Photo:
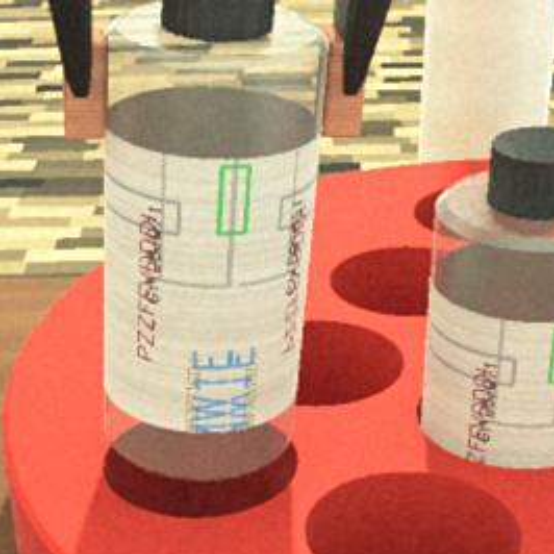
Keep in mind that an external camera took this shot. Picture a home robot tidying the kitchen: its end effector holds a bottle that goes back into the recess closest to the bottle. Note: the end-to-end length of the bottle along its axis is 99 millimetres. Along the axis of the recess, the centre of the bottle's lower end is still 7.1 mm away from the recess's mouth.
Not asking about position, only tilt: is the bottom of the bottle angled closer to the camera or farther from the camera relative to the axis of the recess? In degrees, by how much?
0°
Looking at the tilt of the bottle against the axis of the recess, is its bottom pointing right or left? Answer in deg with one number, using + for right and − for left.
-5
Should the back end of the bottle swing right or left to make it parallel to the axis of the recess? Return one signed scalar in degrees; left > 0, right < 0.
5
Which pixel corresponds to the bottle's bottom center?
[197, 433]
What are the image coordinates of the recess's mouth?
[200, 460]
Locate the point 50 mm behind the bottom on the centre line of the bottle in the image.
[207, 217]
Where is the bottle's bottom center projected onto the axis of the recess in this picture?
[198, 433]
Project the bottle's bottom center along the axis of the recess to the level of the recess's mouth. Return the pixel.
[198, 460]
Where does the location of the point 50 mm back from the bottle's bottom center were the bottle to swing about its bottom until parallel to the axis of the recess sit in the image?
[187, 218]
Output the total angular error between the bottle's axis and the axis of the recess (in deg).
5°
